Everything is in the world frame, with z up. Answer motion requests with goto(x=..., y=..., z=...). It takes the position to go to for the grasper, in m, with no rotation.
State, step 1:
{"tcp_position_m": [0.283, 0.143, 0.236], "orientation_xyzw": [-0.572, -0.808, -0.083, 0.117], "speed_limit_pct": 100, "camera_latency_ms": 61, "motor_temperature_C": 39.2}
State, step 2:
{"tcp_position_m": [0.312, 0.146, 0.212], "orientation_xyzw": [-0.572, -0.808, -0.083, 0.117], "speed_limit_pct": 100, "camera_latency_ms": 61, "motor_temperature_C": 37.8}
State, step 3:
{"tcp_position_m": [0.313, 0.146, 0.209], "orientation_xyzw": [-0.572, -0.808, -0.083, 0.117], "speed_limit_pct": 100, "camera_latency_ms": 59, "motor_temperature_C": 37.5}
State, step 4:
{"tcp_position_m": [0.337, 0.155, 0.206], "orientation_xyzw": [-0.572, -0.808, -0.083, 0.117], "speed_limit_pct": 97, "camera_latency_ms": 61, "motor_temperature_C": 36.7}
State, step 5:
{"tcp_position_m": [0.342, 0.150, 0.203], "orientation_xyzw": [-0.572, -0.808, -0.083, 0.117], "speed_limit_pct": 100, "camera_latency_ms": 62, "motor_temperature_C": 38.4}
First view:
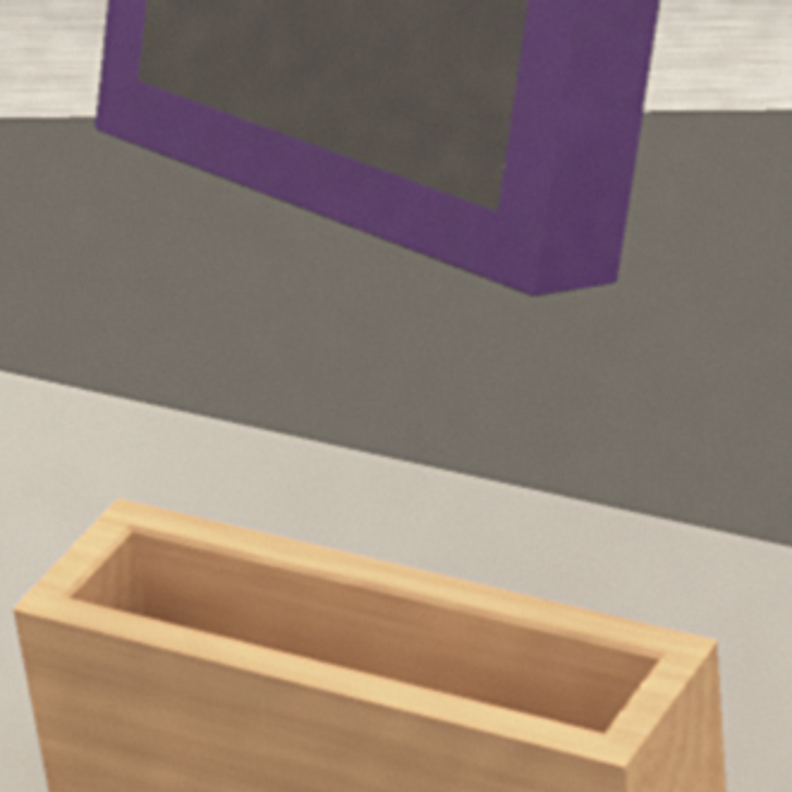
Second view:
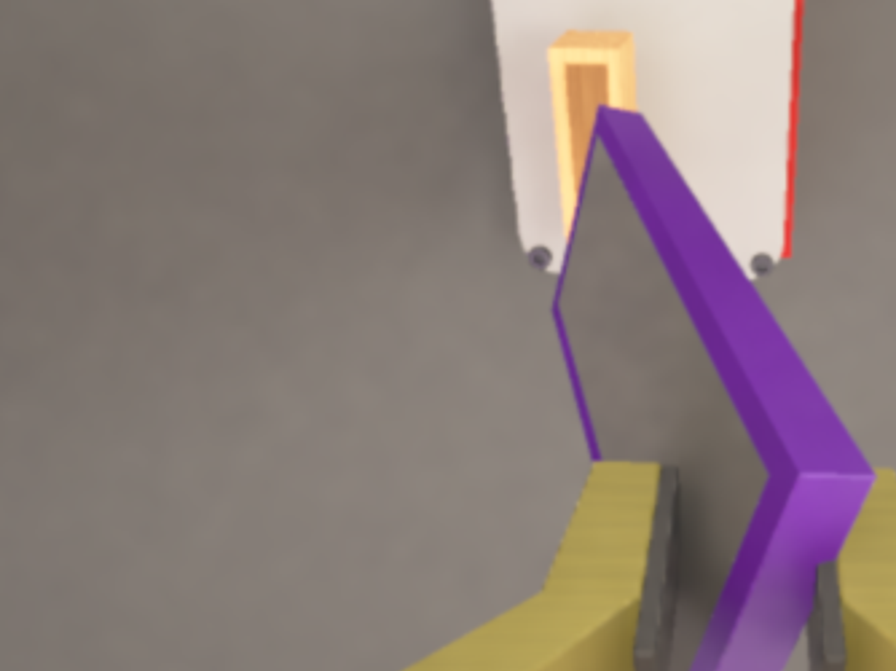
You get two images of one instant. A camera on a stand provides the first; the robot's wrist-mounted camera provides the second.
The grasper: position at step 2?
[0.312, 0.146, 0.212]
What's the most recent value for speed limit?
100%
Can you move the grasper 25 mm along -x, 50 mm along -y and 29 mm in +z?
goto(x=0.317, y=0.100, z=0.232)
